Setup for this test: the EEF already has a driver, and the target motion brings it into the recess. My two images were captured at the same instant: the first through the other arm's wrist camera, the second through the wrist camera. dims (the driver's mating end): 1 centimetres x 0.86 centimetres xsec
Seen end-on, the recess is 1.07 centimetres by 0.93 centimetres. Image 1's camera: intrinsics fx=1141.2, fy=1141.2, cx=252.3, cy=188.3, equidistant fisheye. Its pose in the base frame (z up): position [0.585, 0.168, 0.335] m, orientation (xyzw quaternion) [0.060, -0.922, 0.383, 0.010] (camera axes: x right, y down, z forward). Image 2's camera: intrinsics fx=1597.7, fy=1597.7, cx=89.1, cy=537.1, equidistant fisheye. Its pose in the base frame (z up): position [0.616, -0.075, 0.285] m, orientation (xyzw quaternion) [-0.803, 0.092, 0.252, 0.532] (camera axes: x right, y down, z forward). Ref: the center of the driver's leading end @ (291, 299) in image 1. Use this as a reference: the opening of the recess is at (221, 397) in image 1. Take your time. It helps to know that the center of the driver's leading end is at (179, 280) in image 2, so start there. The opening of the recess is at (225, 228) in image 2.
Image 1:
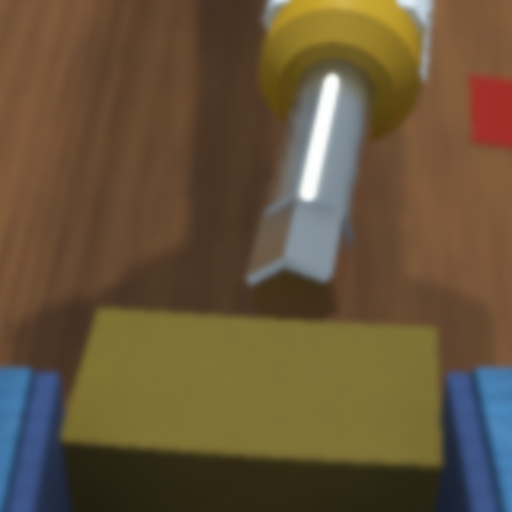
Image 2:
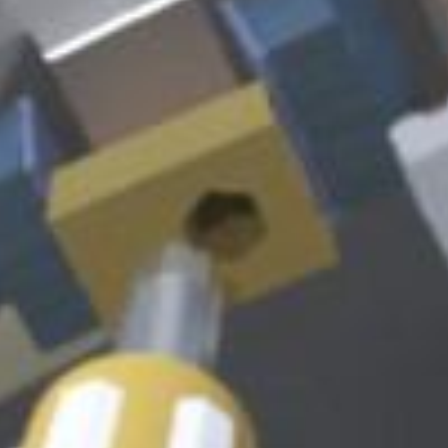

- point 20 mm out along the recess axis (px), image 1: (242, 264)
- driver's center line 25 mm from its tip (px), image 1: (323, 151)
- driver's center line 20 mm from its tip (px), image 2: (162, 357)
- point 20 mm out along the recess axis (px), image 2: (234, 301)
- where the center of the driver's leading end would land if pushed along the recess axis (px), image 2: (176, 235)
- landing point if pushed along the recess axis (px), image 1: (282, 388)
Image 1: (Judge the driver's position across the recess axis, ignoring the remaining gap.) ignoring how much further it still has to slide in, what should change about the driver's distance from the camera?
make it farther
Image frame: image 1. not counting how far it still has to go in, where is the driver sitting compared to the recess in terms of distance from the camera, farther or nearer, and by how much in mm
nearer, 2.2 mm
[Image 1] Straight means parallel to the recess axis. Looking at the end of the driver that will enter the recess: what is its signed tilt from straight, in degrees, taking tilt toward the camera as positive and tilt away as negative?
-4.6°
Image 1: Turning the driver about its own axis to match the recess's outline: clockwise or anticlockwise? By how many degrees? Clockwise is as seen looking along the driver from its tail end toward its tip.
11.2 degrees anticlockwise
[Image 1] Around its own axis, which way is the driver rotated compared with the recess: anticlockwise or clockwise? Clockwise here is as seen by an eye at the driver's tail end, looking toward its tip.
clockwise
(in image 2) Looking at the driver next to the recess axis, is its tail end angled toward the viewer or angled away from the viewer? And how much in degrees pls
2.3 degrees toward
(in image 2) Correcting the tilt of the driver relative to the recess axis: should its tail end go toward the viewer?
no
